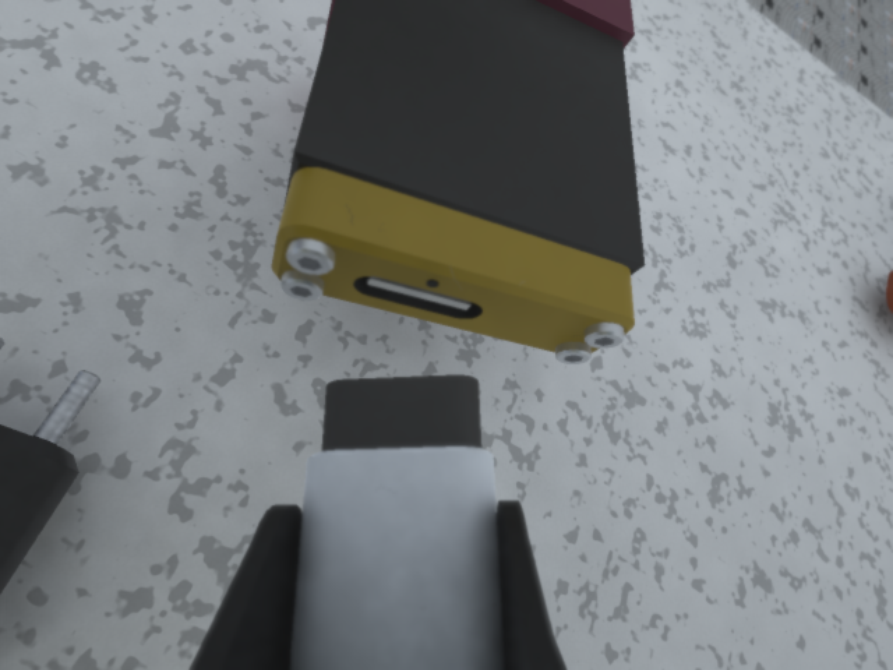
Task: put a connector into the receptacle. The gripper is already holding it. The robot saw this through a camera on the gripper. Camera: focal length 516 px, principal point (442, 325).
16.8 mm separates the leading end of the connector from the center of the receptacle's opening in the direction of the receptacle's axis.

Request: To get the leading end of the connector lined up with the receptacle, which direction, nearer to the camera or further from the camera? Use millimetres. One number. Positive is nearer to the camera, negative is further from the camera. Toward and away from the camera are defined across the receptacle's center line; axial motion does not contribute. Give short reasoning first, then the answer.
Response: Tip at (402, 383), receptacle at (419, 299)
Gap along the axis ≈ 16.8 mm
Pushed straight in, it lands at (414, 285)
Its miss has a component of 12.6 px nearer to the camera
Scale that way ≈ 2.9 px/mm
Offset = 12.6 / 2.9 = 4.3 mm
=> -4.3

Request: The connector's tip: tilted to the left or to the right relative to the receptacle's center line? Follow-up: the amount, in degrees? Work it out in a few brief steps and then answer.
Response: Tip at (402, 383)
30 mm back along its center line: (399, 611)
If it were straight, that would be at (373, 612)
The difference has a component of 25.3 px to the right
At about 7.99 px/mm, that's 25.3 / 7.99 = 3.2 mm
Its back end leans asin(3.2 / 30) = 6° that way, so its tip points to the left
=> left, 6°

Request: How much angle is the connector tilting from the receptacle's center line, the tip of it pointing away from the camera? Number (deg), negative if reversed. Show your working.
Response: If it were straight, the connector would be seen about 71° from end-on
It's seen about 74° from end-on
Its back end leans 74 - 71 = 3° further from the camera, so its tip points nearer to the camera
=> -3

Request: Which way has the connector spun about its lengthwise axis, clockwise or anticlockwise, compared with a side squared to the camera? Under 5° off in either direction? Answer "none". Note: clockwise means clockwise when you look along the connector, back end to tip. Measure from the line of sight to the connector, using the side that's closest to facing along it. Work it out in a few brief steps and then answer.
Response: Across its tip, its midline runs from (328, 386) to (477, 380)
Square to the camera, that would run from (325, 382) to (477, 383)
So it's rolled about 9° anticlockwise
=> anticlockwise

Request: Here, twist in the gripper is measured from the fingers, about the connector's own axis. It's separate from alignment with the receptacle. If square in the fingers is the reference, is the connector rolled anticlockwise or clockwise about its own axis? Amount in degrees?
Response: anticlockwise, 4°

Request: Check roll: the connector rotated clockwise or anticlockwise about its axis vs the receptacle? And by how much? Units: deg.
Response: anticlockwise, 26°
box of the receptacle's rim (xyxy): [353, 276, 482, 319]
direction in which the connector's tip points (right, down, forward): [-0.02, -0.92, 0.38]
